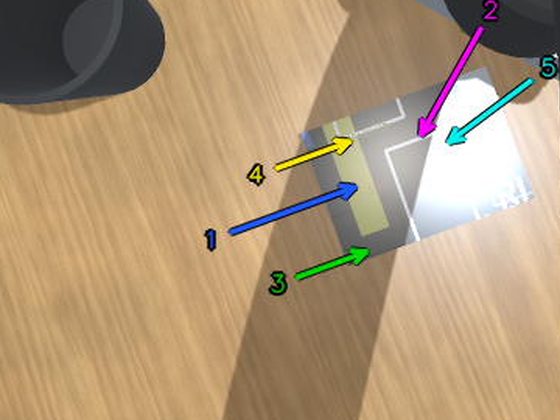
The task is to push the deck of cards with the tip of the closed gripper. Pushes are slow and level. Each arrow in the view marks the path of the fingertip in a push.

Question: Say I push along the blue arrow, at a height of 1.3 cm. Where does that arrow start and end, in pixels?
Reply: From [231, 232] to [354, 187]

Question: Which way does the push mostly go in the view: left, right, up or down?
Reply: right

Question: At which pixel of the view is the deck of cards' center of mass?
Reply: [416, 165]

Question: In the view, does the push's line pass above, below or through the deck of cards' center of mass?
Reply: Through it

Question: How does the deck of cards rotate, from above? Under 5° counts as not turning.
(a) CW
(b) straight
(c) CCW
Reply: b
